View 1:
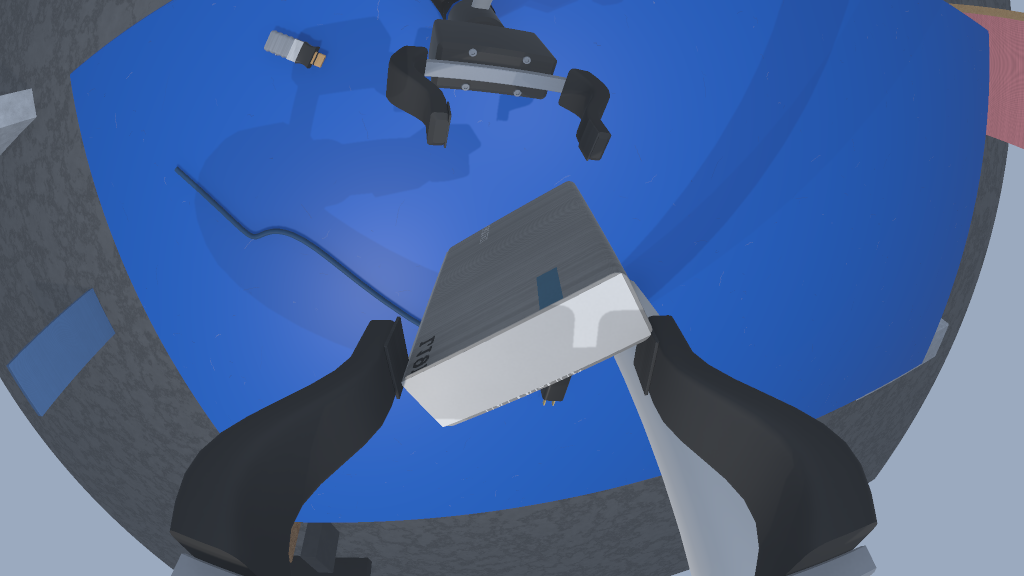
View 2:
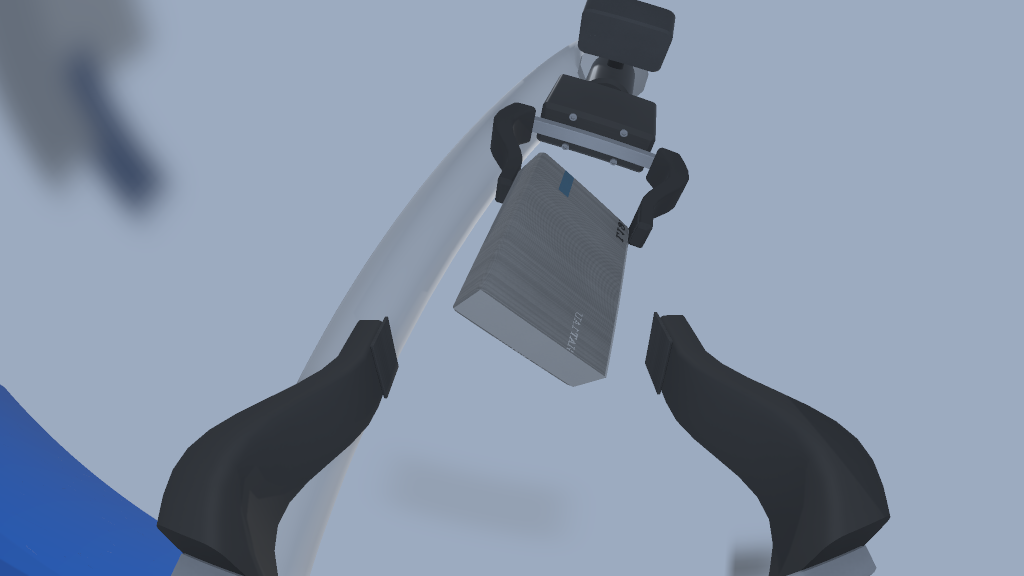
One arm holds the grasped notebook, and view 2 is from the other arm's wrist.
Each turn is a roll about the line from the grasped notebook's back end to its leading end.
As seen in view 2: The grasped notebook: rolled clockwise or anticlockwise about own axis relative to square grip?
clockwise
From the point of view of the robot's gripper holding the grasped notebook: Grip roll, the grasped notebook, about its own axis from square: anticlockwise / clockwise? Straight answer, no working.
anticlockwise
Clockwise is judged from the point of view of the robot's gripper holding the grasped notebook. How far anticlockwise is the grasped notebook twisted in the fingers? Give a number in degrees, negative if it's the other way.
+29.6
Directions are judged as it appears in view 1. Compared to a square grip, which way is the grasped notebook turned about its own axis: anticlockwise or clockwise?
anticlockwise
